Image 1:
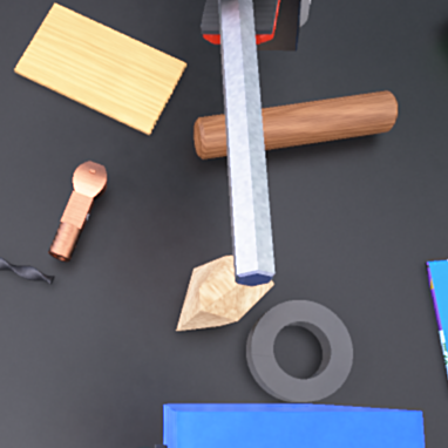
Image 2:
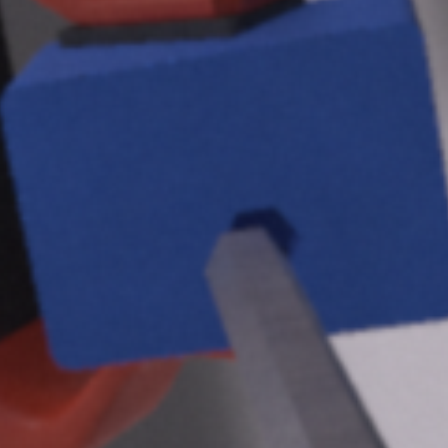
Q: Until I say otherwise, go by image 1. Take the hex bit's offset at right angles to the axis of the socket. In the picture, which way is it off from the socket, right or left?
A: left

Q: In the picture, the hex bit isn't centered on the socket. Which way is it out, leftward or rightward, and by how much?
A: Leftward, 4.8 mm

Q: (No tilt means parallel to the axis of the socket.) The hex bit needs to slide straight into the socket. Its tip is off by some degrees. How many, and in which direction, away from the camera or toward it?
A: 9.6 degrees, toward the camera.

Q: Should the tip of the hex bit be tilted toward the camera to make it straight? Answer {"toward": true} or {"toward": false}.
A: {"toward": false}

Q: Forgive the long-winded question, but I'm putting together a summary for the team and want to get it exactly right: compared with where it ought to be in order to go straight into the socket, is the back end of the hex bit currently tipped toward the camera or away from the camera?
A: Away

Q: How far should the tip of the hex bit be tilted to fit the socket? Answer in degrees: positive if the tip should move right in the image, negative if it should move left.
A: -2.4°

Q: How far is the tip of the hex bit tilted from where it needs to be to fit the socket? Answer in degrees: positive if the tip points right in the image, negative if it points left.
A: +2.4°

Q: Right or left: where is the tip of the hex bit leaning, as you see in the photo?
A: right
